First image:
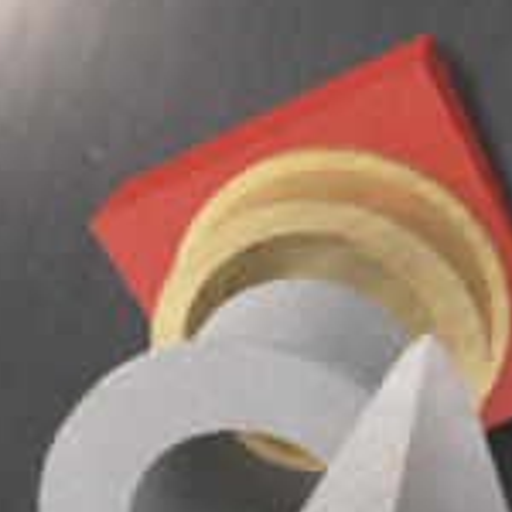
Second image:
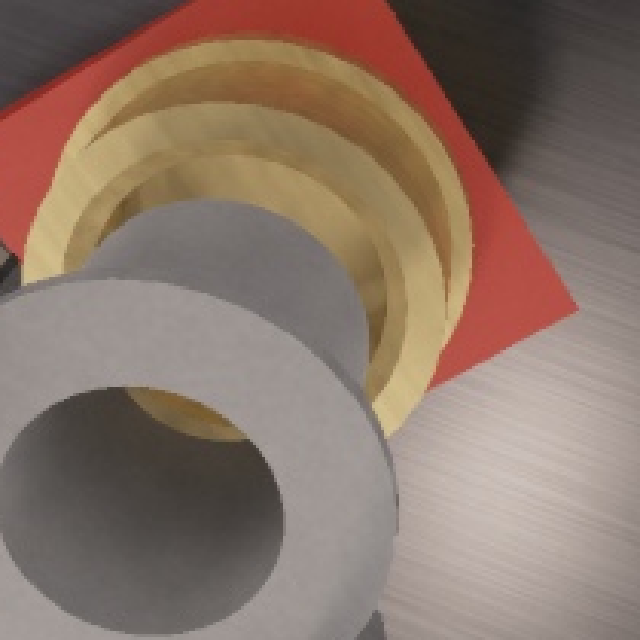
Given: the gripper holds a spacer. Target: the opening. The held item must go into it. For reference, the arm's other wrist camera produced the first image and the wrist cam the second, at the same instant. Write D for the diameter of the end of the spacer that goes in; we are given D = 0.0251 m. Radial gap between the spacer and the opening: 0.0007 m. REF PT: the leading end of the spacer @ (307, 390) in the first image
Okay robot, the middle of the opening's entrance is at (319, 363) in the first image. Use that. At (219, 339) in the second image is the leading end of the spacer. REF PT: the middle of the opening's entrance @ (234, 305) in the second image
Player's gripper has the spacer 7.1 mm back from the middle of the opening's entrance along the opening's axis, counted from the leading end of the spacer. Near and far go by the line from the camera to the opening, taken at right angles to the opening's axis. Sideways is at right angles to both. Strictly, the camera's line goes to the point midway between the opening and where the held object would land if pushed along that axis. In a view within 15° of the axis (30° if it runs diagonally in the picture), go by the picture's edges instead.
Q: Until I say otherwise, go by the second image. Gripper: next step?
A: It's lined up and straight, so slide it straight in.
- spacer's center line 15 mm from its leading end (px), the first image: (276, 460)
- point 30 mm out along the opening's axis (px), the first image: (257, 504)
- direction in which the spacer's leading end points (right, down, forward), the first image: [0.00, -0.36, 0.93]
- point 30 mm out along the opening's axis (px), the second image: (156, 480)
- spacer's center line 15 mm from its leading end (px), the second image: (180, 426)
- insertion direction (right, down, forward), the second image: [0.00, -0.36, 0.93]
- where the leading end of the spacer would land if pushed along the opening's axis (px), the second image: (234, 305)
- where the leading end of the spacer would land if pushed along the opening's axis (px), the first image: (319, 363)
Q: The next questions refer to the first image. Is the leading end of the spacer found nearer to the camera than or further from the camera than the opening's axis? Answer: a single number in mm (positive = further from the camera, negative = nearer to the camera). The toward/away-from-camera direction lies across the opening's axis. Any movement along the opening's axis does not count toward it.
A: 0
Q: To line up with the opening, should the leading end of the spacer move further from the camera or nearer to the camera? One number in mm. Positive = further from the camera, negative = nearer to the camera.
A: 0
